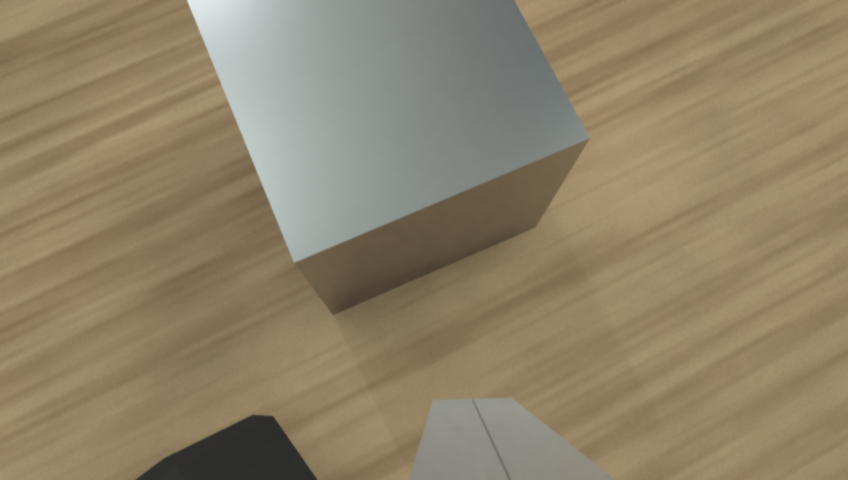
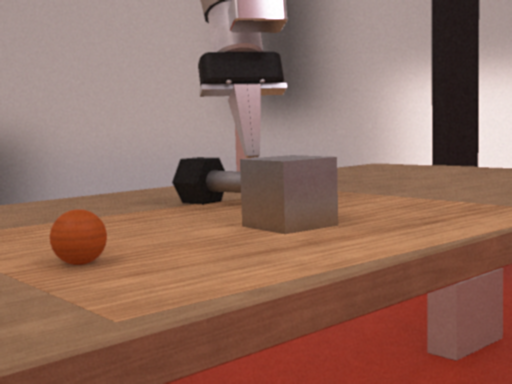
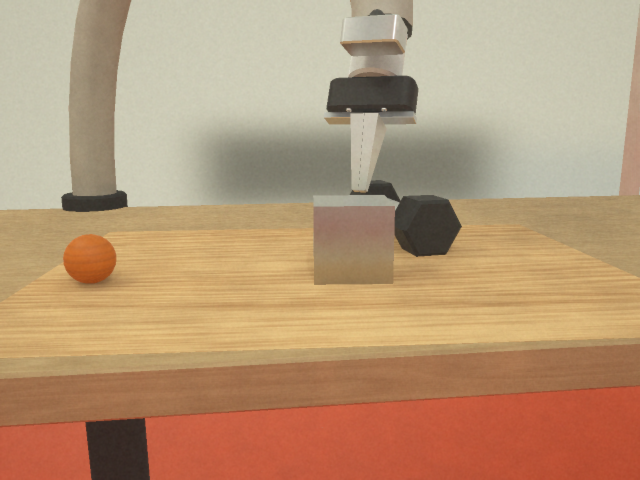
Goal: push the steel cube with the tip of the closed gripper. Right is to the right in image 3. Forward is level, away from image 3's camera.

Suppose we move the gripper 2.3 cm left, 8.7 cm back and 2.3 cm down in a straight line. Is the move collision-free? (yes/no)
no
